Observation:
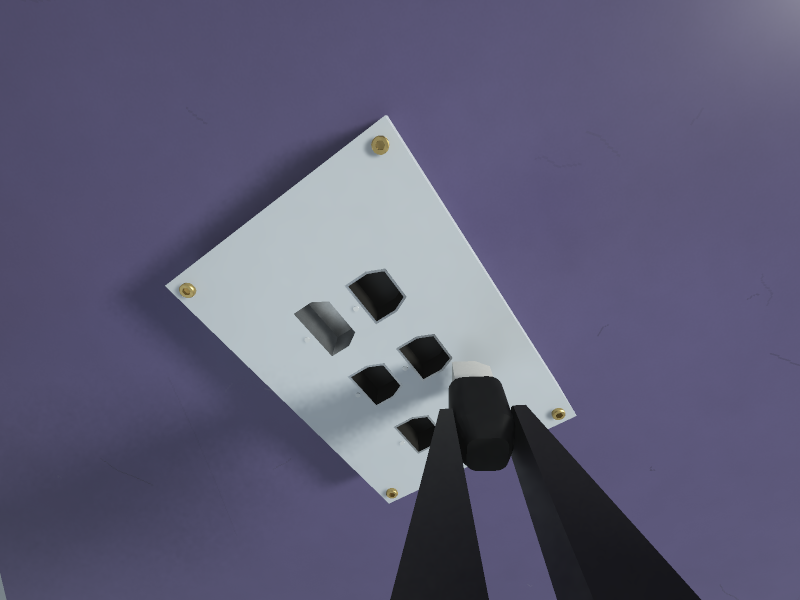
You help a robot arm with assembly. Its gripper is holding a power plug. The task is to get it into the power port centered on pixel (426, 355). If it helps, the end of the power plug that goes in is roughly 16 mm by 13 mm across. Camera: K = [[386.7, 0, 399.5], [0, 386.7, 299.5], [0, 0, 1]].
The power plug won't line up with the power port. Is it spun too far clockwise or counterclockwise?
It's spun 31° too far clockwise.
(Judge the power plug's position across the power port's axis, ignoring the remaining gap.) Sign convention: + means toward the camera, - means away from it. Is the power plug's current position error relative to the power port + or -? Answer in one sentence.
The error is -.
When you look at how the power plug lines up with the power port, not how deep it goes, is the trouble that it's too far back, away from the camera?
Yes
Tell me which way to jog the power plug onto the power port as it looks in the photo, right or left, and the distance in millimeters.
Left, 14.0 millimeters
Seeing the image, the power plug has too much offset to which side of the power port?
The right
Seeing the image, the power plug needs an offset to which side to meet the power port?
The left
